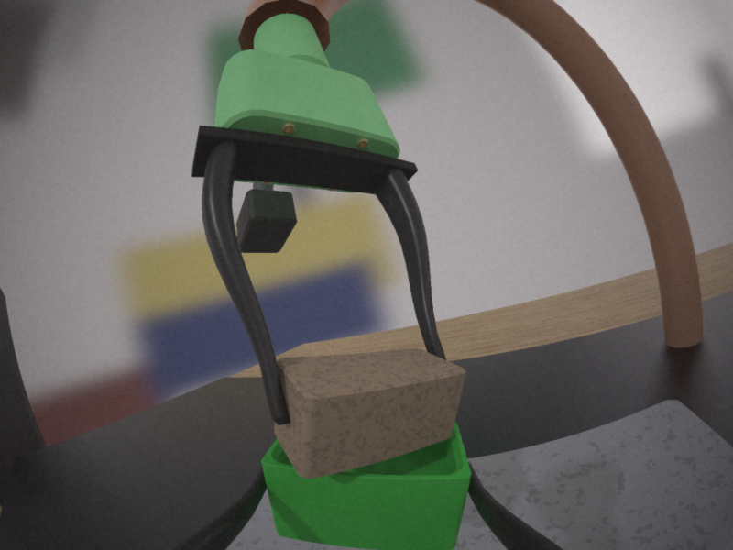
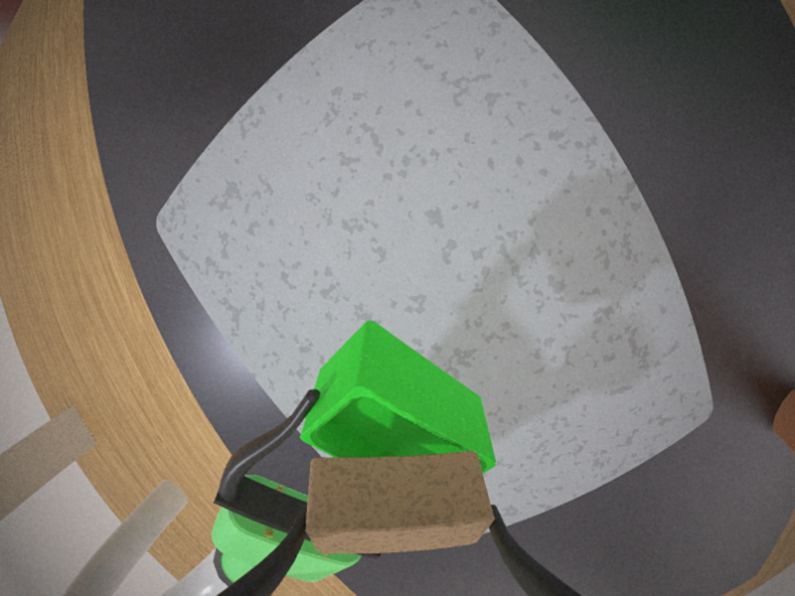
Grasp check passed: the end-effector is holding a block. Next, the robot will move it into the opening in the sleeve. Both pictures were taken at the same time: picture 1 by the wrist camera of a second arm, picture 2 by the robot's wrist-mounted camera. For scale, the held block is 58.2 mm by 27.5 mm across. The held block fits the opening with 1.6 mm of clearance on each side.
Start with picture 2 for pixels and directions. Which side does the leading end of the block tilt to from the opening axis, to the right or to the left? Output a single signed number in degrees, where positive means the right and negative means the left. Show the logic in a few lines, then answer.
Leading end at [394, 473]
20 mm back along its center line: [398, 523]
If it were straight, that would be at [392, 521]
The difference has a component of 5.7 px to the right
At about 3.01 px/mm, that's 5.7 / 3.01 = 1.9 mm
Its tail end leans asin(1.9 / 20) = 5° that way, so its leading end points to the left
Answer: -5

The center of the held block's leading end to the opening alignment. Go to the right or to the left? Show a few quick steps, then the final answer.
Leading end at [394, 473], opening at [402, 456]
Gap along the axis ≈ 5.6 mm
Pushed straight in, it lands at [394, 461]
Its miss has a component of 8.2 px to the left
Scale that way ≈ 2.67 px/mm
Offset = 8.2 / 2.67 = 3.1 mm
Answer: right

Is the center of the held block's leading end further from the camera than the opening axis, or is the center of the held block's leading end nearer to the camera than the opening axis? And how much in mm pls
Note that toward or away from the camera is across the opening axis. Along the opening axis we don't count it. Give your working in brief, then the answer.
Picture 2: leading end at [394, 473], opening at [402, 456]
Picture 1: leading end at [366, 438], opening at [368, 444]
Let g be the gap along the axis, d the offset away from picture 2's camera, and s the offset to the right in picture 2
s ≈ -3.1 mm
In picture 2 it looks 6.6 mm out along the axis: 0.81 g + 0.58 d + 0.01 s = 6.6
In picture 1 it looks 2.1 mm out along the axis: 0.83 g - 0.46 d + 0.31 s = 2.1
Solving: g = 5.7 mm, d = 3.5 mm
Answer: further, 3.5 mm

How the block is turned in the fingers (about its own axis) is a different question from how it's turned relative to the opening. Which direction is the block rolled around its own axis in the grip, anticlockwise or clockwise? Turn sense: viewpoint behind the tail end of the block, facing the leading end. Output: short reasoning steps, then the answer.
Across its leading end, its midline runs from [317, 474] to [468, 468]
Square in the fingers, that would run from [317, 476] to [469, 466]
So it's rolled about 3° clockwise
Answer: clockwise

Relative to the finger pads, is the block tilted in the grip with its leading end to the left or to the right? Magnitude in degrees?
left, 5°

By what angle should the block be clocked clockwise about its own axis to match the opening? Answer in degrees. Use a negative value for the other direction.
38

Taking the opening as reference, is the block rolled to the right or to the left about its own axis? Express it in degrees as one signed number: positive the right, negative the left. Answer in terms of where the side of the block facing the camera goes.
-38

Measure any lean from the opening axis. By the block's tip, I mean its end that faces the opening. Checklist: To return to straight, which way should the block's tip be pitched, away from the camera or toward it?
The tip should be pitched 5° away from the camera.

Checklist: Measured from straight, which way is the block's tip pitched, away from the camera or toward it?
The tip is pitched 5° toward the camera.

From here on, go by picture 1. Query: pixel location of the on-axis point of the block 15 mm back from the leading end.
[372, 401]

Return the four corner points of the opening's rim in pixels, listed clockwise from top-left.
[300, 418], [448, 424], [459, 470], [272, 458]

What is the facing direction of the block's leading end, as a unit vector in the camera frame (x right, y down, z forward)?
[-0.12, 0.99, 0.07]

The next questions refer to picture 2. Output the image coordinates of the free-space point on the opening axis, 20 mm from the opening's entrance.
[402, 502]

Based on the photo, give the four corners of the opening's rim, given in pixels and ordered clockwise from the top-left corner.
[310, 439], [361, 396], [486, 466], [431, 496]

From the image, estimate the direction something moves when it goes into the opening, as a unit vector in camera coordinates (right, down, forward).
[0.01, -0.47, 0.88]

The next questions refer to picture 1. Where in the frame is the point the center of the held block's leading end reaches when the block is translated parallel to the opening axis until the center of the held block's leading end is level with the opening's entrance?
[366, 451]

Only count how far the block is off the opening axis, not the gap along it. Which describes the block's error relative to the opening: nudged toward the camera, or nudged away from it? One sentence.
It's nudged toward the camera.
